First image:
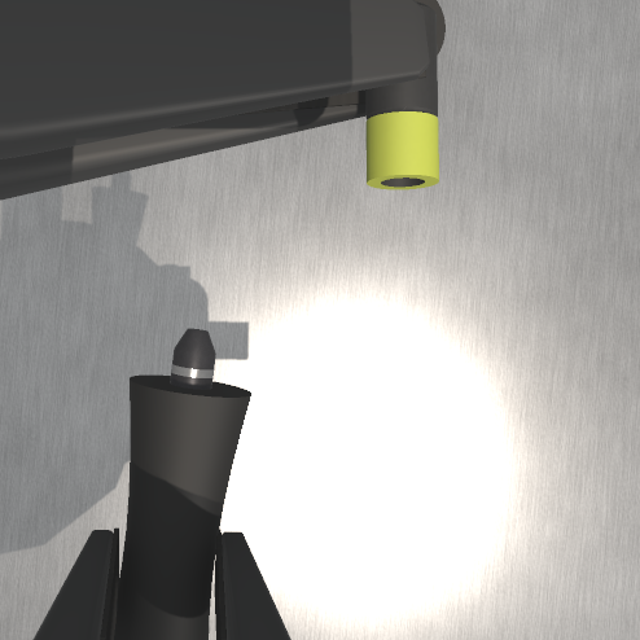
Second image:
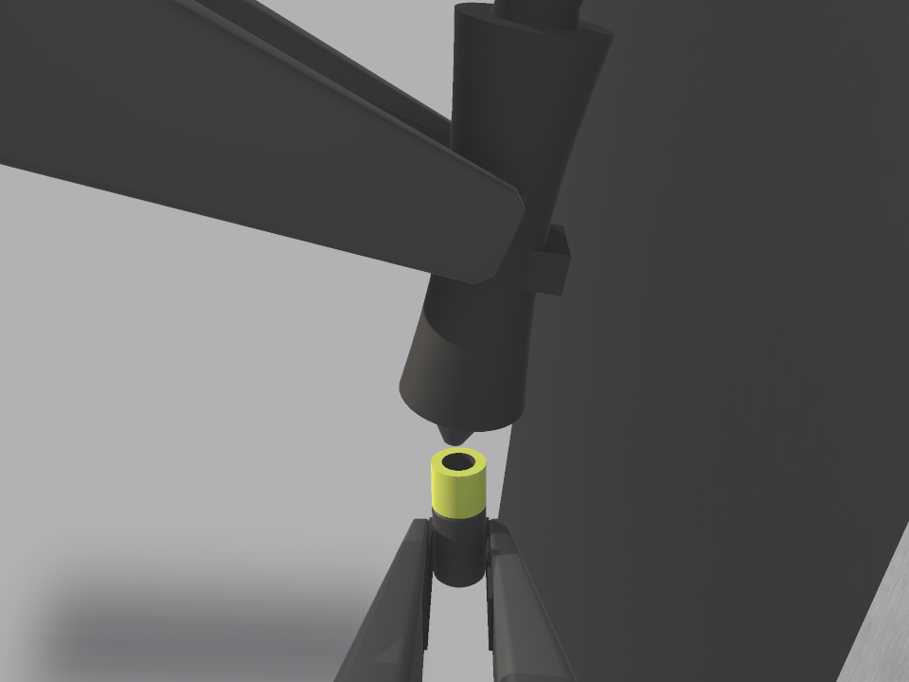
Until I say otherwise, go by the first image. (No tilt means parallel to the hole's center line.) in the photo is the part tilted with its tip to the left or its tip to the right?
right
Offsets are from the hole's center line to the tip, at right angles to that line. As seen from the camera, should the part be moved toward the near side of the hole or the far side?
far
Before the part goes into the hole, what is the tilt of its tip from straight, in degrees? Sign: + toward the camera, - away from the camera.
+8.8°
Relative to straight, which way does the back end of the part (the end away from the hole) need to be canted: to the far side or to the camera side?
Camera side
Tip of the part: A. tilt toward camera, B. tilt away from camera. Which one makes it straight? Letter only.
B
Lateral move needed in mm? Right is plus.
27.6 mm
